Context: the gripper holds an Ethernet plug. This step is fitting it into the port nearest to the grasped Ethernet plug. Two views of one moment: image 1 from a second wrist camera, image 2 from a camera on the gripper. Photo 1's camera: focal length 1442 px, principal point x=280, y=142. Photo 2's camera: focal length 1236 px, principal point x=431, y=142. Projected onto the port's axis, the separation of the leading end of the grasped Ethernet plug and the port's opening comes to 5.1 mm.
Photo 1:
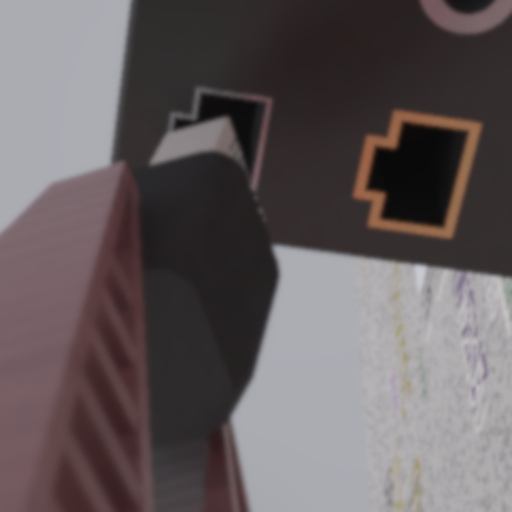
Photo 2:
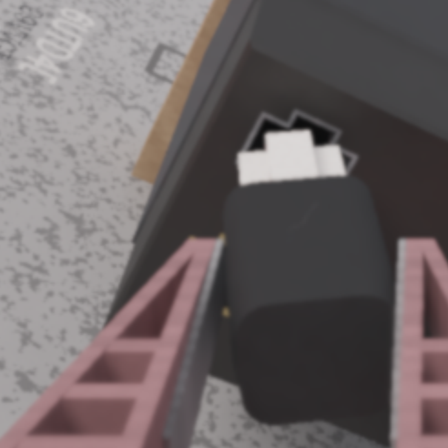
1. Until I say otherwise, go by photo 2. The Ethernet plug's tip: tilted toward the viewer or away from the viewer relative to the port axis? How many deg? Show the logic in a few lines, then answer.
Tip at x=290, y=174
30 mm back along its center line: x=311, y=309
If it were straight, that would be at x=259, y=329
The difference has a component of 25.1 px toward the viewer
At about 8.3 px/mm, that's 25.1 / 8.3 = 3.0 mm
Its back end leans asin(3.0 / 30) = 6° that way, so its tip points away from the viewer
Answer: Away, 6°

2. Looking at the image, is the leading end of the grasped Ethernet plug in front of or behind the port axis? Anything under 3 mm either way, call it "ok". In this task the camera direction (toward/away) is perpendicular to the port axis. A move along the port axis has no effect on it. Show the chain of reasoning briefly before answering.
Photo 2: tip at x=290, y=174, port at x=297, y=159
Photo 1: tip at x=216, y=176, port at x=225, y=146
Let g be the gap along the axis, d the offset away from photo 2's camera, and s the offset to the right in photo 2
s ≈ -0.5 mm
In photo 2 it looks 1.9 mm out along the axis: 0.5 g + 0.87 d = 1.9
In photo 1 it looks 3.0 mm out along the axis: 0.48 g - 0.16 d - 0.86 s = 3.0
Solving: g = 5.1 mm, d = -0.7 mm
Answer: ok

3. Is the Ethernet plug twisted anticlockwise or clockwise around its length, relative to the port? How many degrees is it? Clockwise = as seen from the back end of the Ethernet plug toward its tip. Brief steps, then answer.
Across its tip, its midline runs from x=240, y=178 to x=338, y=170
Matched to the port, that would run from x=245, y=156 to x=333, y=191
So it's rolled about 28° anticlockwise
Answer: Anticlockwise, 28°

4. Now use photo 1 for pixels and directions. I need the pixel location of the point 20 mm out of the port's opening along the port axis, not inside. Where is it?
x=218, y=251

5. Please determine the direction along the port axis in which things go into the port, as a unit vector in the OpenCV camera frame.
[0.00, -0.48, 0.88]

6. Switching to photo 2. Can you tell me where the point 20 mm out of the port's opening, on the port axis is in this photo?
x=279, y=250

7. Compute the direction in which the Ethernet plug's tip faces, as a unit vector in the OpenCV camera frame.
[-0.17, -0.41, 0.89]

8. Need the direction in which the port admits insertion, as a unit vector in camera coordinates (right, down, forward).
[0.00, -0.48, 0.88]

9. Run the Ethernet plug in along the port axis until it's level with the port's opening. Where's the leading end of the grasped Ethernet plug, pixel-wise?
x=294, y=153

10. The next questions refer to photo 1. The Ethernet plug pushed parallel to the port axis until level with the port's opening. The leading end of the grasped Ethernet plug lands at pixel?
x=218, y=151

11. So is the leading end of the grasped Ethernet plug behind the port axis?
Yes
